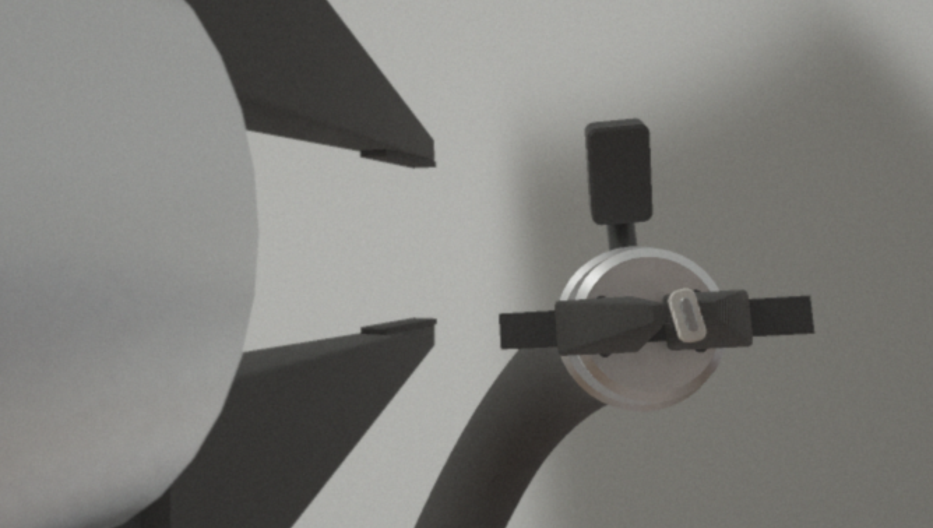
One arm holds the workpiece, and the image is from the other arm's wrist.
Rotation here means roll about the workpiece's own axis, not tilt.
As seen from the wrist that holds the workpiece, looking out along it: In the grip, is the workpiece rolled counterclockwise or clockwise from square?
Clockwise
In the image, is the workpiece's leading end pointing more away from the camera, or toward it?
Toward
